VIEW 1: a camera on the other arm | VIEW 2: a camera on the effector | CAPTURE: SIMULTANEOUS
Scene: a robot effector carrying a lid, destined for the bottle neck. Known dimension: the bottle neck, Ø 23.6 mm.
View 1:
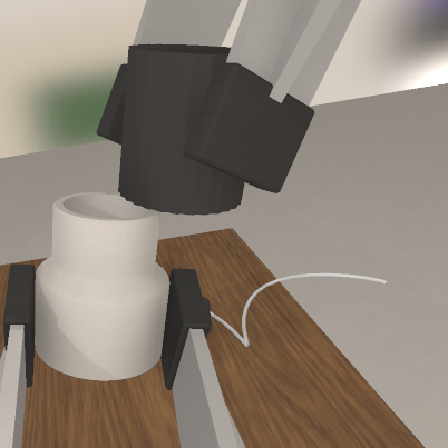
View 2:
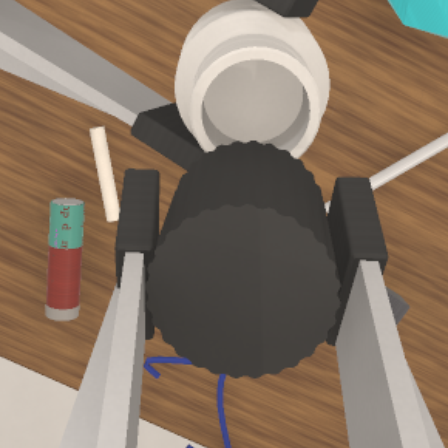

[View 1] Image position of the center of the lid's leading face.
(178, 193)

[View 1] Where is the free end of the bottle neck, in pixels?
(106, 205)

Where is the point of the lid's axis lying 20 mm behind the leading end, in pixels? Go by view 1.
(190, 105)

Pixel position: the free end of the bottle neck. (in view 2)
(255, 113)

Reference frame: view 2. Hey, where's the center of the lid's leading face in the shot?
(248, 213)

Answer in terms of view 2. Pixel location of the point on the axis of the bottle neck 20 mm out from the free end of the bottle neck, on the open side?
(261, 150)

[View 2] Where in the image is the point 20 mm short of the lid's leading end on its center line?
(244, 260)

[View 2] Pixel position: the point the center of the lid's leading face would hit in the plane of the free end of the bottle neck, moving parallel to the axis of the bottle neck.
(247, 210)

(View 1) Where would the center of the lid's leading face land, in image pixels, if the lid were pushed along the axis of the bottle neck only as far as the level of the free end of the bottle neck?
(178, 198)

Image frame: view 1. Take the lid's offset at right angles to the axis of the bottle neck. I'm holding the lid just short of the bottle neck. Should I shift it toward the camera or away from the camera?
I should shift it toward the camera.

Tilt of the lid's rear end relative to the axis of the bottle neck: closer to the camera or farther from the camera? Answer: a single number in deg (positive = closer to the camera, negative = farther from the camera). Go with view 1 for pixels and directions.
4

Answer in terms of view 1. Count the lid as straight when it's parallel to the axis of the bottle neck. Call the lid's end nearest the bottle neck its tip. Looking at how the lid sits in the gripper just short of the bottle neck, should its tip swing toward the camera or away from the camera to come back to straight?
Its tip should swing 4° toward the camera.
